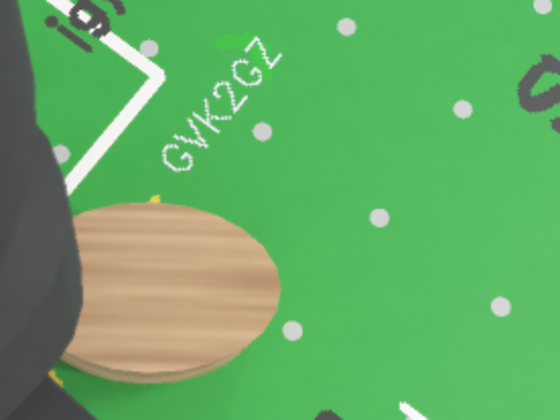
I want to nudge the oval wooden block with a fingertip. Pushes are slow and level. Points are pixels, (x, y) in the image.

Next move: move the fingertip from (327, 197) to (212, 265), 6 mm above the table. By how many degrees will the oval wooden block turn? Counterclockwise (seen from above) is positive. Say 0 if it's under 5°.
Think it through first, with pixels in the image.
In the image, it goes mostly left.
The center of mass is at (146, 297). Projected to the push's height, it's at (145, 303).
The push's line passes through the center of mass.
Pushing left, through the center of mass, slides it with almost no turn.
Answer: 0
